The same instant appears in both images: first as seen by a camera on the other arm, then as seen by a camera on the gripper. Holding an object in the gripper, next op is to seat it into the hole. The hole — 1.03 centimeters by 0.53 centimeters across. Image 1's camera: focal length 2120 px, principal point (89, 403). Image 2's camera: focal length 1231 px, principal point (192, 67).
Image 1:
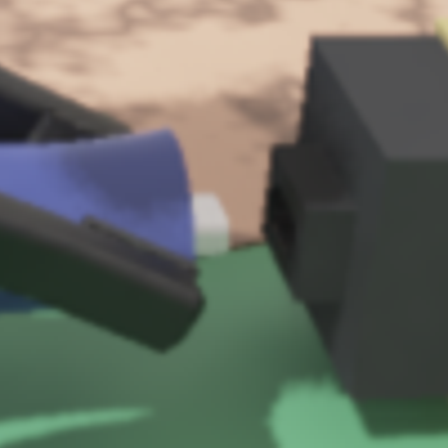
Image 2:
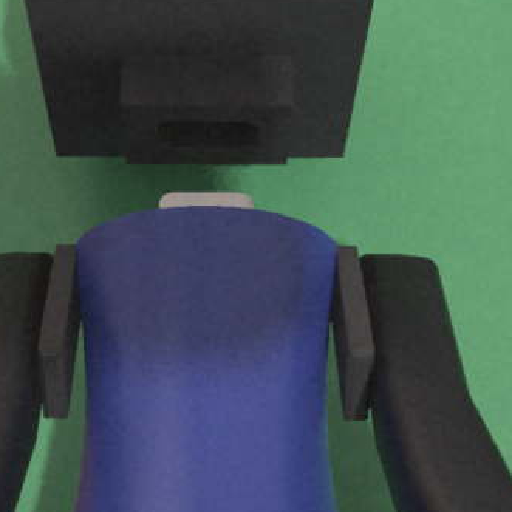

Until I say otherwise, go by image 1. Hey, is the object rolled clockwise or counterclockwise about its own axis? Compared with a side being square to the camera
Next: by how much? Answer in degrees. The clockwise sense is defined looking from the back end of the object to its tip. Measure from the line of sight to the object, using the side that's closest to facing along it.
29° clockwise
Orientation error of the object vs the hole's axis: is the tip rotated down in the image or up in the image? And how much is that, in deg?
0°
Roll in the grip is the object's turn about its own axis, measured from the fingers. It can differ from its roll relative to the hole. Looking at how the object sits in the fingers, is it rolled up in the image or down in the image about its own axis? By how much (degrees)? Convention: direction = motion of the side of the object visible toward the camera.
0°
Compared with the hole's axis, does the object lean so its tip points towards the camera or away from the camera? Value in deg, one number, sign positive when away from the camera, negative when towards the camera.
0
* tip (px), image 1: (220, 223)
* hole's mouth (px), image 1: (282, 222)
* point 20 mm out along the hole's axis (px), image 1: (110, 226)
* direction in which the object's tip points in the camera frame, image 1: [0.98, -0.04, 0.17]
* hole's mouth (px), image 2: (206, 136)
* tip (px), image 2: (206, 201)
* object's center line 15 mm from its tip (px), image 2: (205, 352)
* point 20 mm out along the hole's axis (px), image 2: (205, 327)
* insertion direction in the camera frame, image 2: [0.01, -0.84, 0.55]
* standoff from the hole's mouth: 7.3 mm
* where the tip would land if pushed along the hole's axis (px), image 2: (206, 136)
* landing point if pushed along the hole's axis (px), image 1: (282, 222)
